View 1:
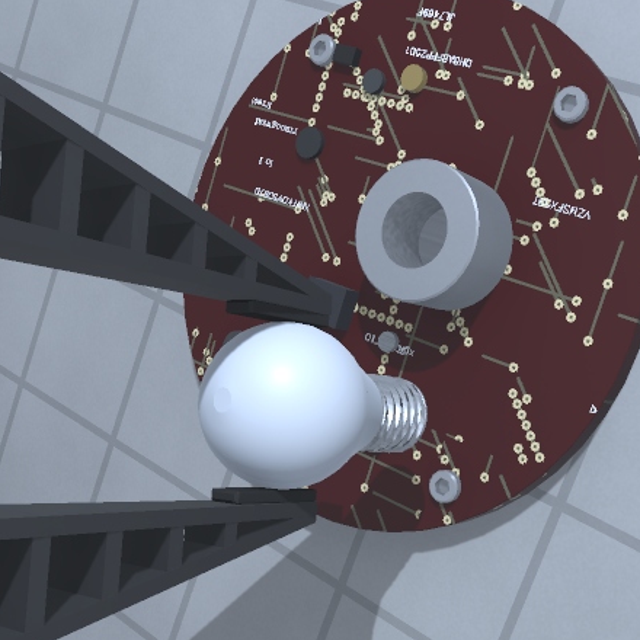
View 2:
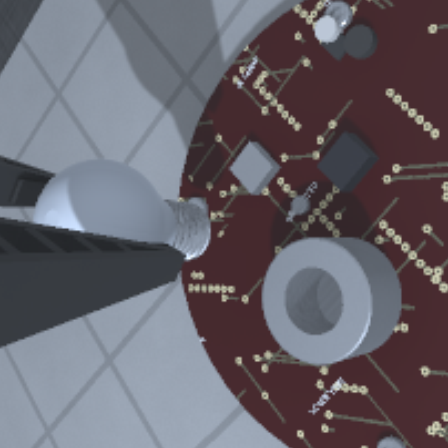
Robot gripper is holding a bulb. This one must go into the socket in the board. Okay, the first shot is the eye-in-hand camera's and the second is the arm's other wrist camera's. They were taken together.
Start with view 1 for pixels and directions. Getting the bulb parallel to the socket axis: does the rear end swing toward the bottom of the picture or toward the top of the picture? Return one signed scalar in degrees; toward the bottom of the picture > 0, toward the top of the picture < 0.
2
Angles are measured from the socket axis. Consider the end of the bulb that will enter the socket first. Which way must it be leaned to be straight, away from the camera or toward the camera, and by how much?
Away from the camera, 5°
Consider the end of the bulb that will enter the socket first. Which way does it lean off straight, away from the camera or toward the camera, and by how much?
Toward the camera, 5°
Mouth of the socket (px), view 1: (413, 230)
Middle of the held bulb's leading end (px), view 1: (398, 415)
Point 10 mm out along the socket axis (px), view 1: (385, 220)
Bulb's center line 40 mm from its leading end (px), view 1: (239, 401)
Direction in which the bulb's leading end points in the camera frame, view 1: [0.55, 0.07, 0.83]
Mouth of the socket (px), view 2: (313, 301)
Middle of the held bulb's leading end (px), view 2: (188, 231)
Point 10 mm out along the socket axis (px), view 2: (287, 304)
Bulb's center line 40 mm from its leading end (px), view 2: (65, 220)
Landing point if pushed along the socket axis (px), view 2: (199, 231)
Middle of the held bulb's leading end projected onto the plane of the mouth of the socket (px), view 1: (409, 415)
